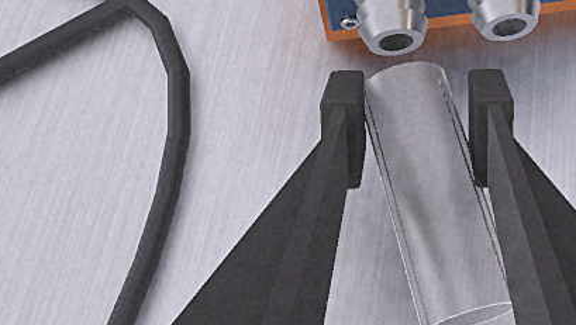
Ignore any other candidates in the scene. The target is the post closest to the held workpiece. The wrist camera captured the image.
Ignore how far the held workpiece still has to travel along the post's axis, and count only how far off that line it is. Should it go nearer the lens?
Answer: No
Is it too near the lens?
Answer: Yes
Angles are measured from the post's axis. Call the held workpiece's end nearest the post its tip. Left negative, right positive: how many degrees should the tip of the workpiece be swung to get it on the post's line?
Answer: 7.2°
